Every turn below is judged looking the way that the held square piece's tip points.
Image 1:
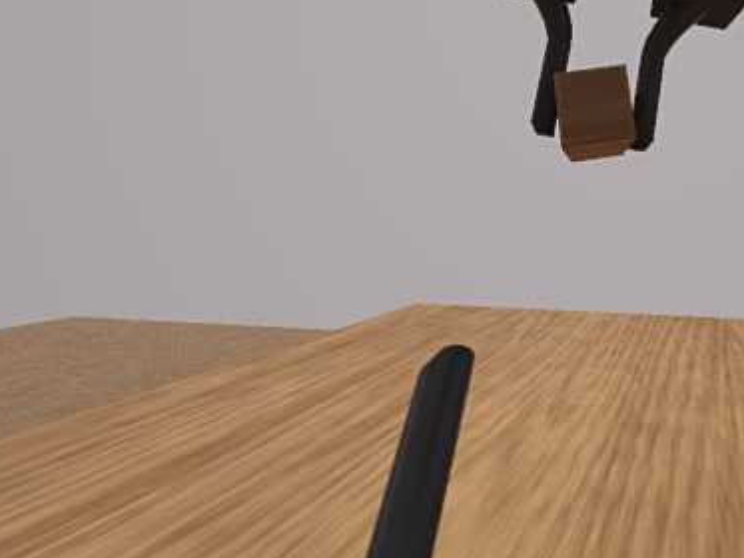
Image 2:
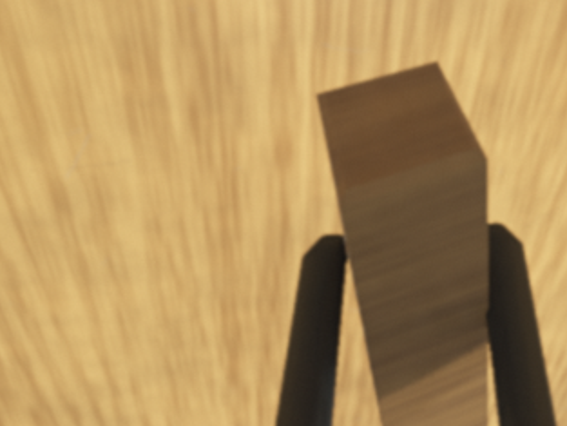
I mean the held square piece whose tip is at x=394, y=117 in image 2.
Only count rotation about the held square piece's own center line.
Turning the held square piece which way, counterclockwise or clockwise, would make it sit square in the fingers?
Counterclockwise
